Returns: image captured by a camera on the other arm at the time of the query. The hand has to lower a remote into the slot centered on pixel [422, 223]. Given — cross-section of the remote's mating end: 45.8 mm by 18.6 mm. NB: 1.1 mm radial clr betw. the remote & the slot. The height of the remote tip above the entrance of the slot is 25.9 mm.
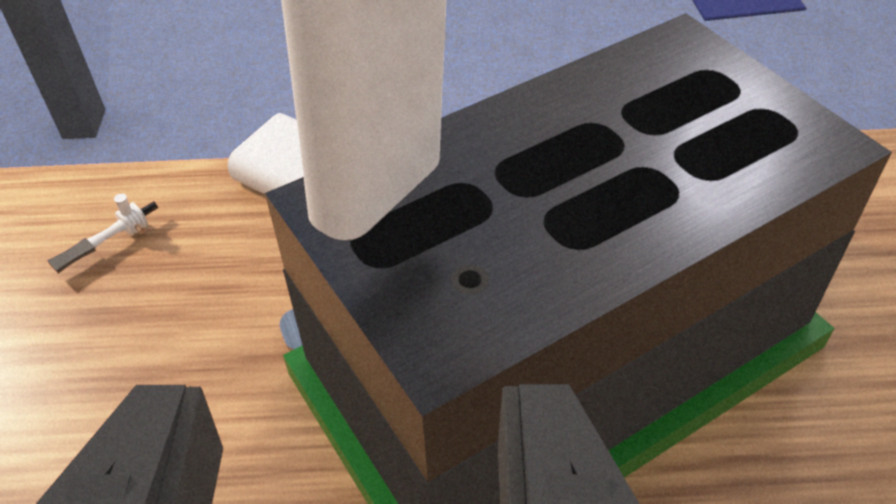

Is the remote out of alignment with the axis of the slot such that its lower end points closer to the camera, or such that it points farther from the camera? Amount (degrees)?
2° farther

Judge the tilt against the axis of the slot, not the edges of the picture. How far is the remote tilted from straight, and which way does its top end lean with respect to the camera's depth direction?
2 degrees, top end toward the camera

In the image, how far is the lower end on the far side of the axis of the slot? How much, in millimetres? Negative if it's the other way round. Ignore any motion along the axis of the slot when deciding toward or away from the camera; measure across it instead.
-8

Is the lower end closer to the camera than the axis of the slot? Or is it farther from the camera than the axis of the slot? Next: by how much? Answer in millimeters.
8 mm closer

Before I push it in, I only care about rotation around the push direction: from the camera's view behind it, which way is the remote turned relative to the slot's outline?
Counterclockwise

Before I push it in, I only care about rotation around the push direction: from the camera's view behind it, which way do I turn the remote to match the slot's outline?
Clockwise

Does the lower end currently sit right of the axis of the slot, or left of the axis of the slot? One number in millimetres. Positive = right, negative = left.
-13

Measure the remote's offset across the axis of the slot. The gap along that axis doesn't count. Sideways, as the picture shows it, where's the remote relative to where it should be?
Too far left

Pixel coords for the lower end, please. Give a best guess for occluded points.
[376, 186]

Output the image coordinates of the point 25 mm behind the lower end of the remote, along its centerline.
[373, 119]

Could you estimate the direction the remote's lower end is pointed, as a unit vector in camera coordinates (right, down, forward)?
[-0.04, 0.64, 0.77]

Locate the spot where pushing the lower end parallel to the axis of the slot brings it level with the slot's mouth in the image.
[383, 246]

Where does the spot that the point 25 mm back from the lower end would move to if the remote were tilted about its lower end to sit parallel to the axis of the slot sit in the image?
[367, 118]
